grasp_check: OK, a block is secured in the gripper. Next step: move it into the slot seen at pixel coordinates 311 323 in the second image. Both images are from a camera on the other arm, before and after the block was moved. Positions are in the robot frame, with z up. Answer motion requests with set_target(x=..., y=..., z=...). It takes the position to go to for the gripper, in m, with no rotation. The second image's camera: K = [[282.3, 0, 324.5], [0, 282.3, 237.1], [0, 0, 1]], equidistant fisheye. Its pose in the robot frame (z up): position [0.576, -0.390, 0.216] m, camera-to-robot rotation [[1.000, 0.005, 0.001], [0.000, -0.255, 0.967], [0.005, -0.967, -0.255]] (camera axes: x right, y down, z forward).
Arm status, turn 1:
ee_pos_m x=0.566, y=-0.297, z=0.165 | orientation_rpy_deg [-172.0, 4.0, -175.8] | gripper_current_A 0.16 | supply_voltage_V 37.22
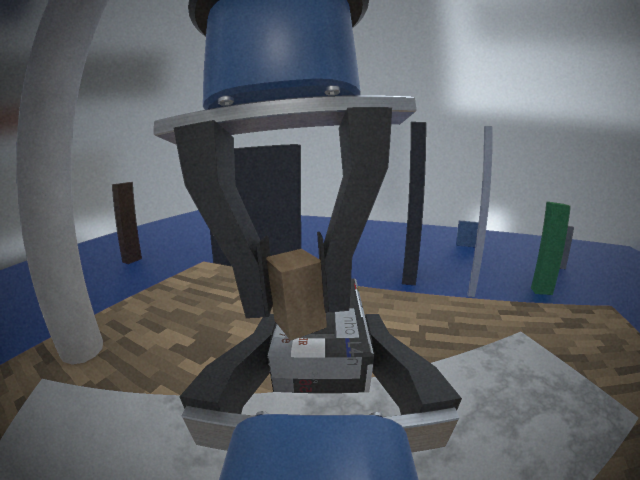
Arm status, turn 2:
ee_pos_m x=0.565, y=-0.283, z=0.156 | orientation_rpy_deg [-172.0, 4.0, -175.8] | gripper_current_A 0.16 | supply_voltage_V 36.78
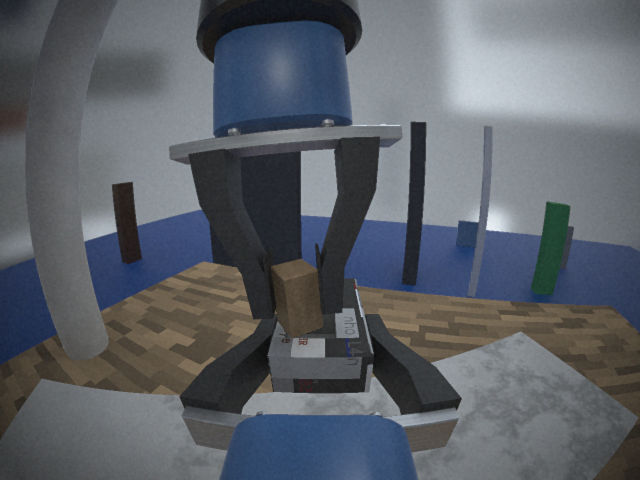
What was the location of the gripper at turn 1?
x=0.566, y=-0.297, z=0.165
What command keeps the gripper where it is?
set_target(x=0.565, y=-0.283, z=0.156)
